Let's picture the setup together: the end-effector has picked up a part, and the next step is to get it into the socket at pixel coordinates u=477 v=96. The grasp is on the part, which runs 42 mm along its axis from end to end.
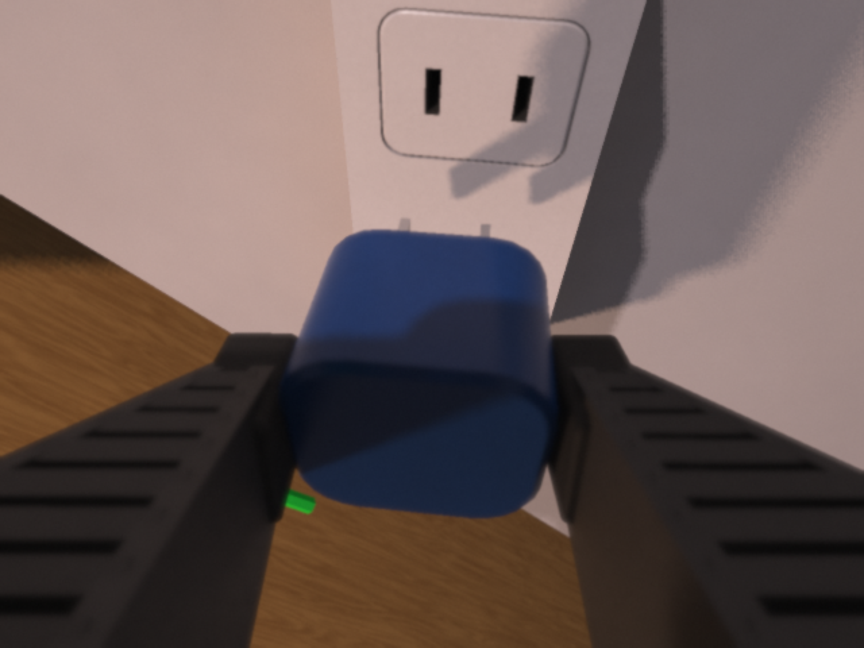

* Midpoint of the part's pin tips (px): (444, 236)
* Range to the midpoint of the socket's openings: 8.8 cm
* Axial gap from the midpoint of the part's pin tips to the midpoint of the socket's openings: 6.9 mm
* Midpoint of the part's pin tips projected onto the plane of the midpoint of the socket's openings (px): (448, 208)

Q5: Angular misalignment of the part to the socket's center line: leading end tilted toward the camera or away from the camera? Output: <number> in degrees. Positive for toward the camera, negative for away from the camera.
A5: -8.0

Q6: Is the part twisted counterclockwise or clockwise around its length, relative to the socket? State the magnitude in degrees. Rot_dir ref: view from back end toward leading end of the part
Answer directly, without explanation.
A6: Counterclockwise, 1.2°

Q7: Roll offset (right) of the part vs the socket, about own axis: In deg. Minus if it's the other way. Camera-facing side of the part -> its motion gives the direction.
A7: -1.2

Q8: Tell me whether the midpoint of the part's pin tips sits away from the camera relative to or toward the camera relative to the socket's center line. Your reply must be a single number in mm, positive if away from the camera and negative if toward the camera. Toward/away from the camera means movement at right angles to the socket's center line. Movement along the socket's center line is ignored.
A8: 20.9

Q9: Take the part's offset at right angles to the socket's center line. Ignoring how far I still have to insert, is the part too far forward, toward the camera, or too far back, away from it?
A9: It's too far back.

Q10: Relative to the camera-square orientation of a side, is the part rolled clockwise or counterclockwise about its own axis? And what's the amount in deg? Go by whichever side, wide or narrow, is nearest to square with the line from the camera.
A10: Counterclockwise, 4.3°
